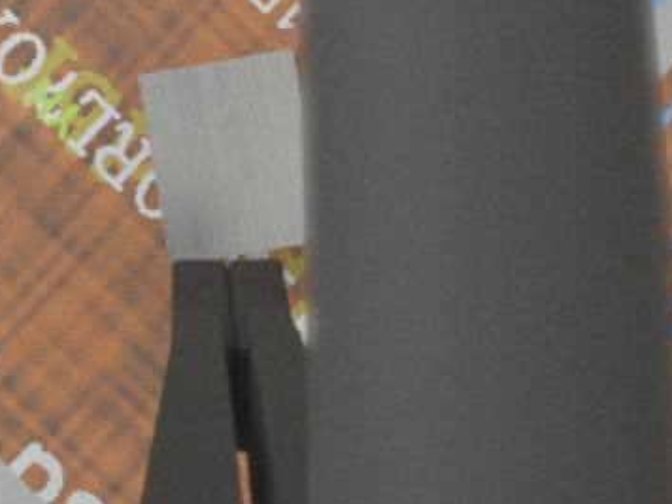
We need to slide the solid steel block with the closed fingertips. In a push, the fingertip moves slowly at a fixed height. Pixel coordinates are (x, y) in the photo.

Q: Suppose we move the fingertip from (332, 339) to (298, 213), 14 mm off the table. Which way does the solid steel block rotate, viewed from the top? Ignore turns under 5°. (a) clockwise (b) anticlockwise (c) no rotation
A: b
